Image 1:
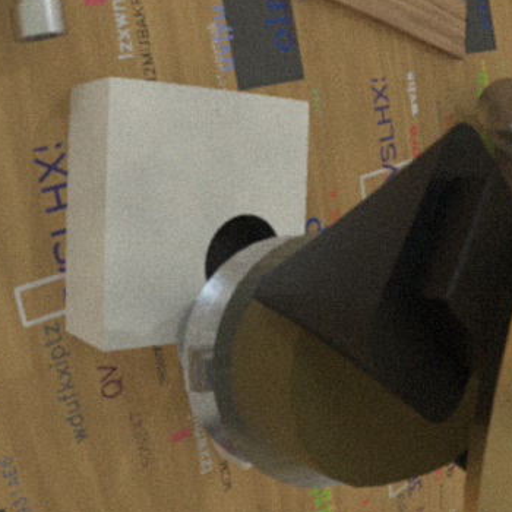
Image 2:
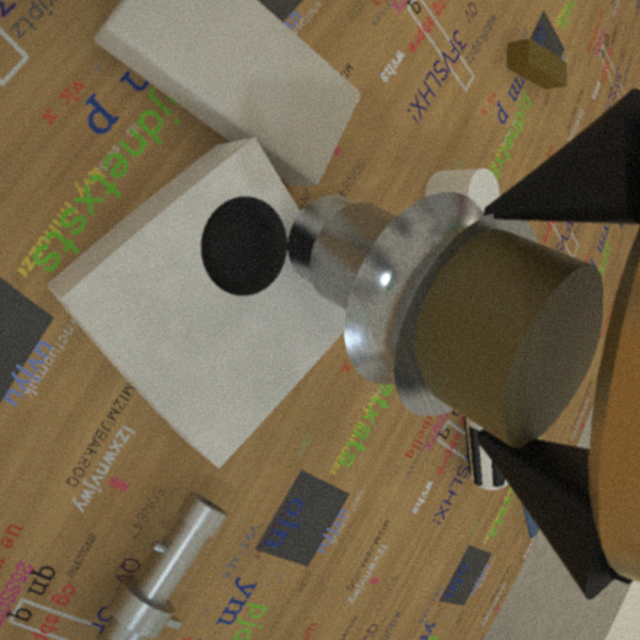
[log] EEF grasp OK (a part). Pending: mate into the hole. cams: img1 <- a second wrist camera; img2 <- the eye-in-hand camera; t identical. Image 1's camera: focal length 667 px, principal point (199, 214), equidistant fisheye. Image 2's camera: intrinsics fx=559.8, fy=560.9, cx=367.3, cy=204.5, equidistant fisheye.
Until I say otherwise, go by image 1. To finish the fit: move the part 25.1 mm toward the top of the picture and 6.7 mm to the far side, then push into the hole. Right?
Not yet. Tilt the part's back end 4.5° toward the bottom of the picture and 15.9° to the far side, pivoting on its tip. Then make that move, and push it straight in.
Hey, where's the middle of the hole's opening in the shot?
(245, 263)
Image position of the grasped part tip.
(221, 338)
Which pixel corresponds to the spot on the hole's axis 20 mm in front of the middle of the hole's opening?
(286, 271)
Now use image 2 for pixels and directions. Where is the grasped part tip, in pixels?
(323, 237)
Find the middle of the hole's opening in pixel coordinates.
(245, 246)
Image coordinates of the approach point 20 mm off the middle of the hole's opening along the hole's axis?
(279, 250)
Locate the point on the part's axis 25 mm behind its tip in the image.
(372, 263)
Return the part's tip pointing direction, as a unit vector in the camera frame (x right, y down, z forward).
[-0.65, -0.28, 0.70]
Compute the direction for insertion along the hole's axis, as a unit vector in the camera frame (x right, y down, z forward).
[-0.66, 0.00, 0.75]
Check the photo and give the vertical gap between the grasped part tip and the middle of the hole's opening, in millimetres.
6.8
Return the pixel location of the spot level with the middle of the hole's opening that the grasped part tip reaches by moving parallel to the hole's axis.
(311, 236)
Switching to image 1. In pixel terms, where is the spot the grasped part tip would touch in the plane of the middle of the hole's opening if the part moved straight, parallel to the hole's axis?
(208, 334)
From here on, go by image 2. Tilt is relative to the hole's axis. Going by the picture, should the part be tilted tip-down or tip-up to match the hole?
tip-down
